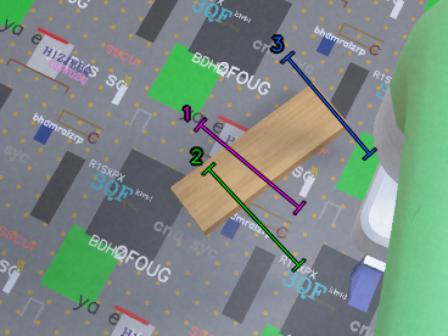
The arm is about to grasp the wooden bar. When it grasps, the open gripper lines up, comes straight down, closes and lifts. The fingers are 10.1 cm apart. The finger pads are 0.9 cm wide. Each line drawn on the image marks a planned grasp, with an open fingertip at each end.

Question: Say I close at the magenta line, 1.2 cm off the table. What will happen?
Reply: It's held firmly, and lifts cleanly.
